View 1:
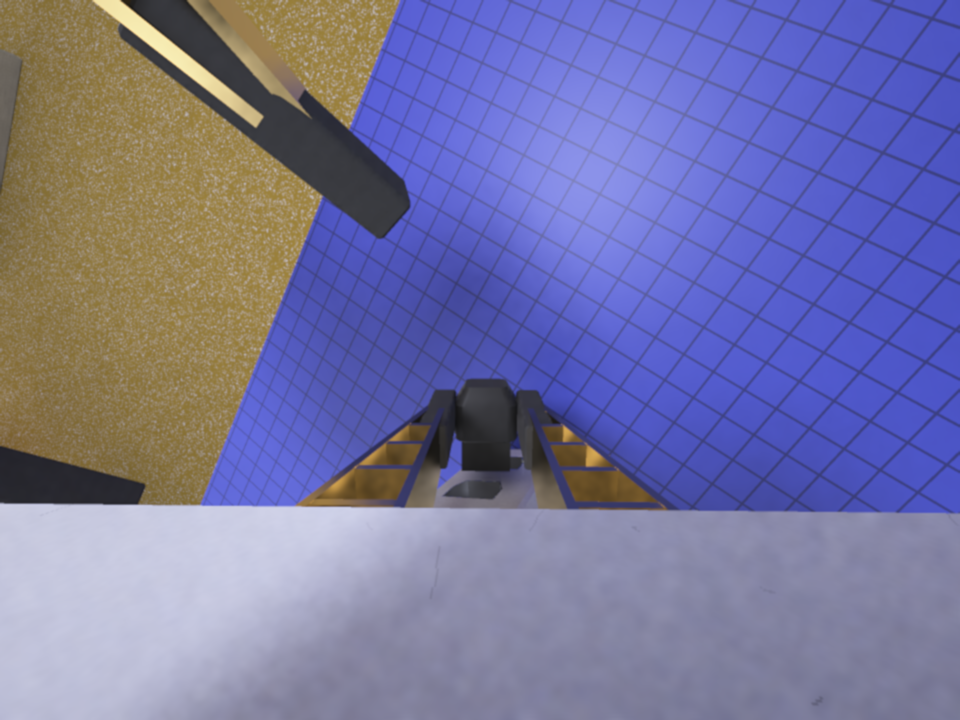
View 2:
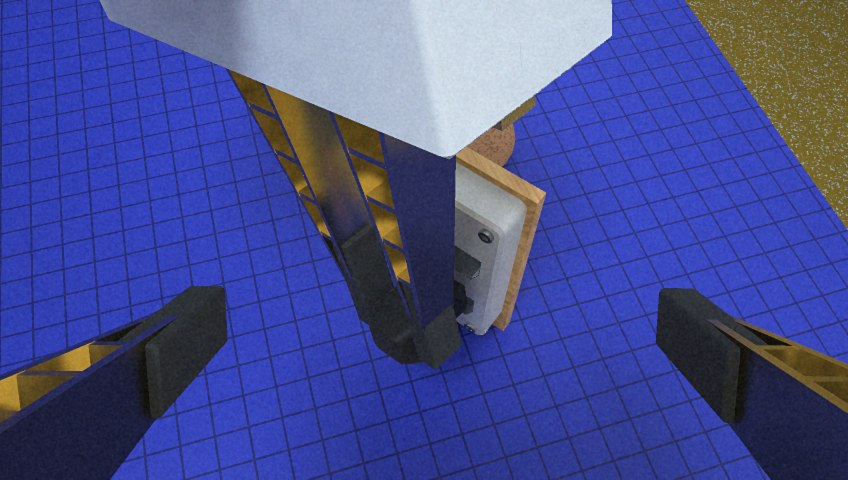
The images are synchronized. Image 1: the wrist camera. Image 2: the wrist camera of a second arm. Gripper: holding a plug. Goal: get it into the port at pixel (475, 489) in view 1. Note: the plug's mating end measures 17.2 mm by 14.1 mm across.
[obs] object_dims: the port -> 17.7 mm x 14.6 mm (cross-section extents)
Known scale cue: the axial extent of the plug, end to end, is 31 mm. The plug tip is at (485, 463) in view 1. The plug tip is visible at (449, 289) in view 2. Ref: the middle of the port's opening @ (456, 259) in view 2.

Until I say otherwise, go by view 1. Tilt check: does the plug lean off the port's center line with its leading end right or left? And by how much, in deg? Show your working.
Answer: Leading end at (485, 463)
30 mm back along its center line: (486, 384)
If it were straight, that would be at (477, 383)
The difference has a component of 7.8 px right
At about 2.77 px/mm, that's 7.8 / 2.77 = 2.8 mm
Its back end leans asin(2.8 / 30) = 5° that way, so its leading end points left
Final answer: 5 deg left
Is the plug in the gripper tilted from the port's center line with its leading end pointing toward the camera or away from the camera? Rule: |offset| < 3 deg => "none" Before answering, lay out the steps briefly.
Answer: If it were straight, the plug would be seen about 72° from end-on
It's seen about 65° from end-on
Its back end leans 72 - 65 = 7° toward the camera, so its leading end points away from the camera
Final answer: away
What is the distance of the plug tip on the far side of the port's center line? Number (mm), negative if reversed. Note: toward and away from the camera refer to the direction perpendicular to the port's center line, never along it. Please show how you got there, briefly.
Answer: View 1: leading end at (485, 463), port at (475, 489)
View 2: leading end at (449, 289), port at (456, 259)
Let g be the gap along the axis, d the offset away from view 1's camera, and s the offset to the right in view 1
s ≈ 4.6 mm
In view 1 it looks 8.8 mm out along the axis: 0.93 g + 0.36 d - 0.01 s = 8.8
In view 2 it looks 4.7 mm across the axis (right is positive): 0.63 d - 0.78 s = 4.7
Solving: g = 4.4 mm, d = 13.2 mm
Final answer: 13.2
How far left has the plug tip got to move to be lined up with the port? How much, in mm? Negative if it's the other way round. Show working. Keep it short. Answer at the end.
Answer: Leading end at (485, 463), port at (475, 489)
Gap along the axis ≈ 4.5 mm
Pushed straight in, it lands at (487, 474)
Its miss has a component of 12.8 px right
Scale that way ≈ 2.81 px/mm
Offset = 12.8 / 2.81 = 4.6 mm
Final answer: 4.6
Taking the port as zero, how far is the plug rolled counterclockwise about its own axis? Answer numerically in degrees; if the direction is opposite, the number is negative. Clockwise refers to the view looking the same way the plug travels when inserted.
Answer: 20
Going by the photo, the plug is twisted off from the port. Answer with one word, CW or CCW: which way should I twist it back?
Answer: CW
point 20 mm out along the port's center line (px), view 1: (469, 431)
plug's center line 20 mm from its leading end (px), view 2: (409, 324)
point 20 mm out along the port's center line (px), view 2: (421, 302)
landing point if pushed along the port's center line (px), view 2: (456, 280)
